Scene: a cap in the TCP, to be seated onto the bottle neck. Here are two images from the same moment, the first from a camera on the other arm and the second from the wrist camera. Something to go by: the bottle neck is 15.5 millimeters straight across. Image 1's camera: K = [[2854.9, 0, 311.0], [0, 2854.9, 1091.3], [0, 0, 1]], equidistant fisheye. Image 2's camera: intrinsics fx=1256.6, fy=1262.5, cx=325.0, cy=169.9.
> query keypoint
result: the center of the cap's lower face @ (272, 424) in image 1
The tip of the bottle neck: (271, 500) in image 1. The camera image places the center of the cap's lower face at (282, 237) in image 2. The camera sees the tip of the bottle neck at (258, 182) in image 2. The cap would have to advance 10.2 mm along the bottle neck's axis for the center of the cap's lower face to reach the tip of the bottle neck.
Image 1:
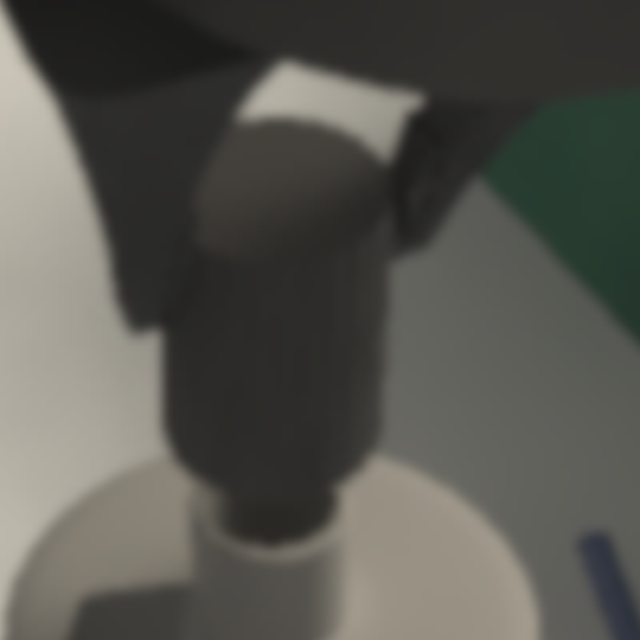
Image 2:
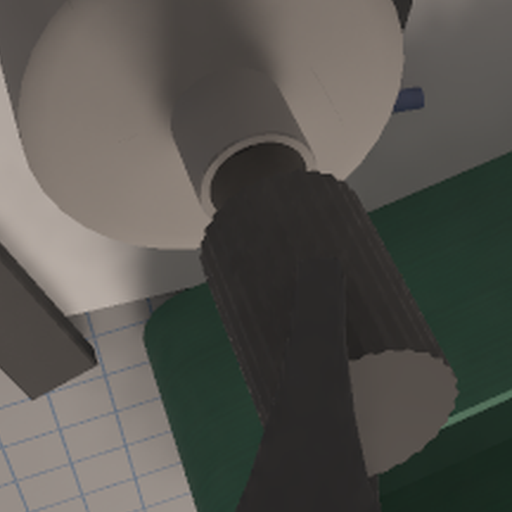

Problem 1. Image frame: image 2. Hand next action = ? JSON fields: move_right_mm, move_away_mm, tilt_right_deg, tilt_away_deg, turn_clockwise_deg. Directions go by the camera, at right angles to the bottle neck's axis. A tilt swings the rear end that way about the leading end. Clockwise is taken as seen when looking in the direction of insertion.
{"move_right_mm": 0.2, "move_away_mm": 0.1, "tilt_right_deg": 0, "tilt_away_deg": 0, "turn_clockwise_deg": 0}
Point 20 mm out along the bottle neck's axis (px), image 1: (272, 345)
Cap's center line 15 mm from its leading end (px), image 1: (273, 303)
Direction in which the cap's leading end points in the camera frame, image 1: [-0.02, 0.54, 0.84]
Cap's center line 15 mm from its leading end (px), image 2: (324, 327)
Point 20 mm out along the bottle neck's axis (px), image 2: (310, 294)
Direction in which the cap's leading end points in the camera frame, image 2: [-0.33, -0.62, 0.71]
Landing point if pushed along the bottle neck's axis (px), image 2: (257, 182)
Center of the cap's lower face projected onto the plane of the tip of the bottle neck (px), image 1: (271, 502)
